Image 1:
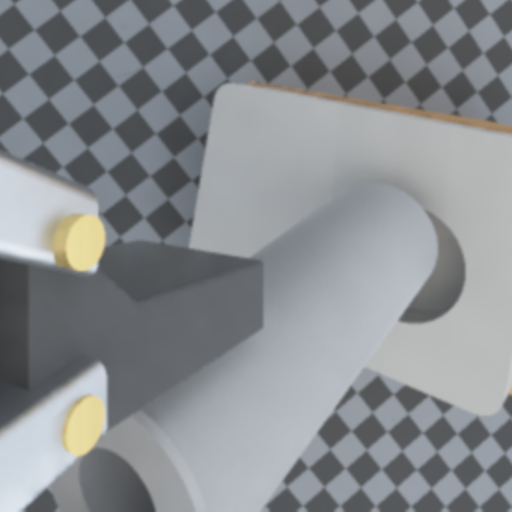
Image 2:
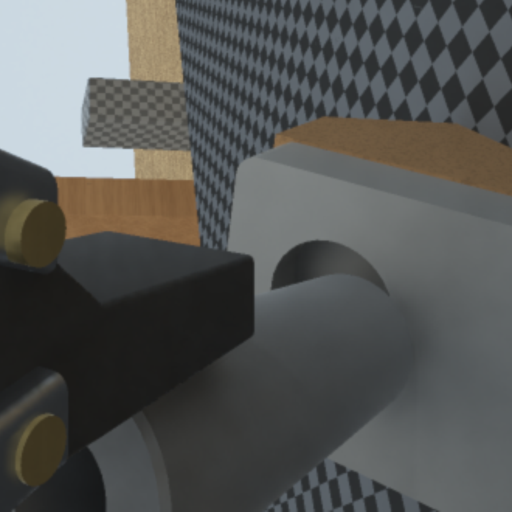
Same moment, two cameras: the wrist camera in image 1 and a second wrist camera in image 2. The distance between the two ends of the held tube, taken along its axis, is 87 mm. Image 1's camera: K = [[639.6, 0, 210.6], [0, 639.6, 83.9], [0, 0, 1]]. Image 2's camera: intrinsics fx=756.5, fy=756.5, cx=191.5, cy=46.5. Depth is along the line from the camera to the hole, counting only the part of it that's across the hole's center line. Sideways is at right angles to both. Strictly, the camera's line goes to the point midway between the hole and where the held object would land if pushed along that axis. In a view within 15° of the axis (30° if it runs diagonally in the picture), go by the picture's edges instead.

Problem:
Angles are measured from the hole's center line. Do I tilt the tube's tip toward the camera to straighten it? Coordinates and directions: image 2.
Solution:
Yes.
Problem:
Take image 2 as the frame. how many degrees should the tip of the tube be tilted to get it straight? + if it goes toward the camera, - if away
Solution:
+10°
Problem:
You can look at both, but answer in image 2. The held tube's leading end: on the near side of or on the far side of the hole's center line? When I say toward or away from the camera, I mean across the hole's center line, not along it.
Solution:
far side
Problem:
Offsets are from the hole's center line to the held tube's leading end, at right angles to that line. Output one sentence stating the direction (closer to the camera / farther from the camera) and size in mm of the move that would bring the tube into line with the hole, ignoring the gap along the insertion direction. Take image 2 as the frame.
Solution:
Move it 1.0 mm closer to the camera.
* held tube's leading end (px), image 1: (378, 237)
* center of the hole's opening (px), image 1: (404, 263)
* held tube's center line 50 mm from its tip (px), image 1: (270, 344)
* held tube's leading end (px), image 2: (345, 343)
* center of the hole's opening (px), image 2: (329, 304)
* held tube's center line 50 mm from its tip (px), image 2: (227, 404)
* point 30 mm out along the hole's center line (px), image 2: (263, 364)
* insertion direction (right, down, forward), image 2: [0.53, -0.06, 0.84]
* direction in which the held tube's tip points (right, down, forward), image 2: [0.51, 0.16, 0.85]
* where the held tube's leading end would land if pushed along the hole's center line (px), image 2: (352, 335)
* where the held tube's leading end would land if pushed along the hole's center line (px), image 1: (383, 235)
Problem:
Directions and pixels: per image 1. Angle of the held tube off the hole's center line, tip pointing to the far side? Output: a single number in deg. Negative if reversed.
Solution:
-8
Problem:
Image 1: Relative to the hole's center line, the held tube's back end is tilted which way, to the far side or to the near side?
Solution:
far side
